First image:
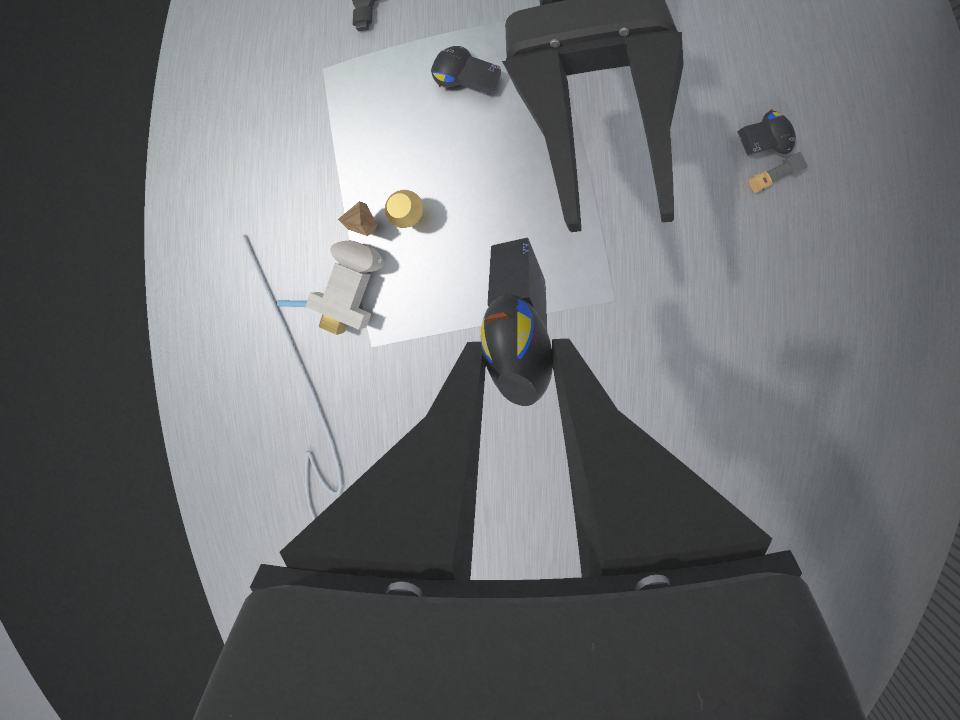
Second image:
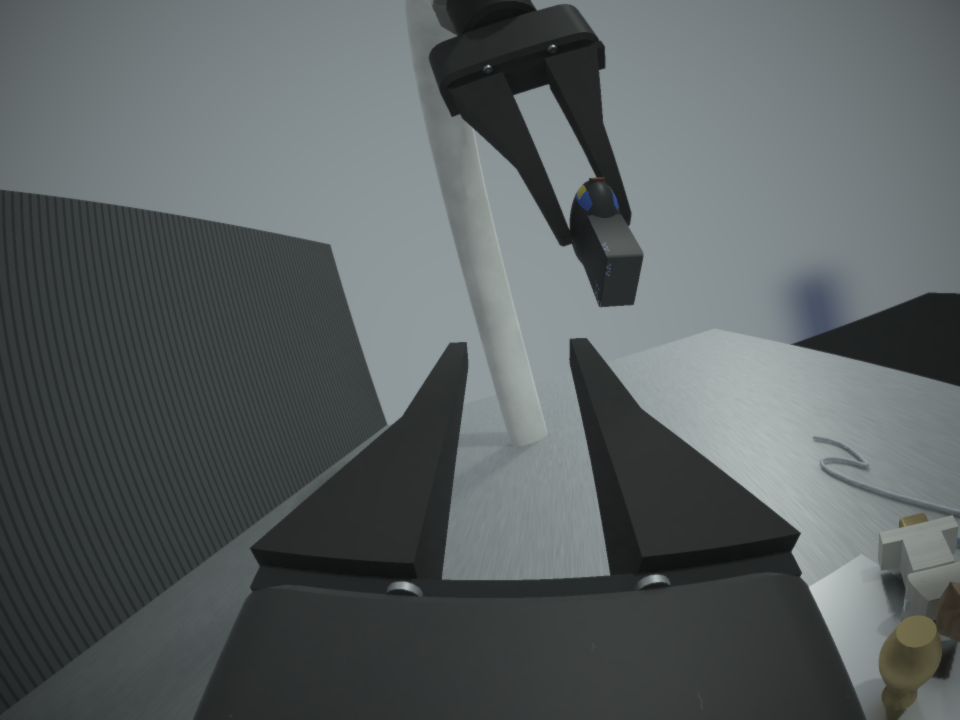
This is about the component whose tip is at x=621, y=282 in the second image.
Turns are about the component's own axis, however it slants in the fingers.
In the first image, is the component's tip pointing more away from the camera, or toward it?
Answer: Away

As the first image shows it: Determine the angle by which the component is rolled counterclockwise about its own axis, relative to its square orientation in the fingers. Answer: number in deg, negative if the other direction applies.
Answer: 16

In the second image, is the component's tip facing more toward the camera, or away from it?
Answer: Toward

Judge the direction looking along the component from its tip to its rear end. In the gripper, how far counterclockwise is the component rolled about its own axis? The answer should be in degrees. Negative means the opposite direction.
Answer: -16
